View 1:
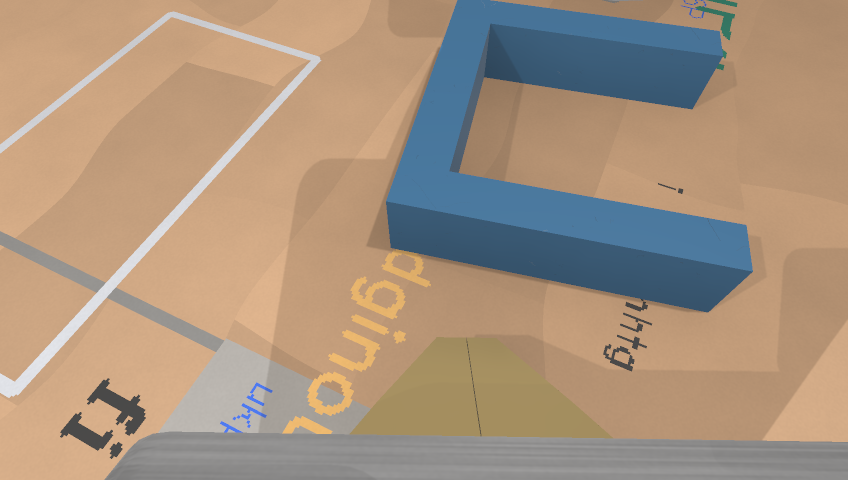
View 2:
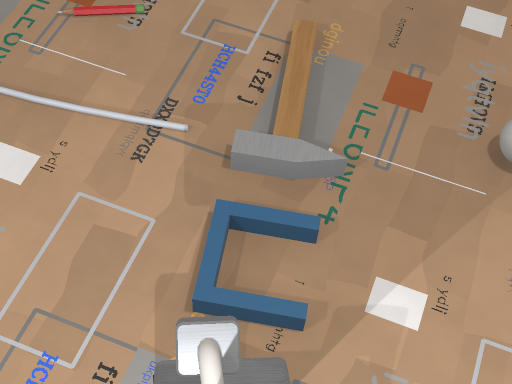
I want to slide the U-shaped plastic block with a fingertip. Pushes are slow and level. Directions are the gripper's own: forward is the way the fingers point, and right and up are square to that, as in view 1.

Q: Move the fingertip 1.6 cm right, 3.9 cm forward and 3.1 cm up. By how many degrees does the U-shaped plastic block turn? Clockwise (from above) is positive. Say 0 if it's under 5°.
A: 0
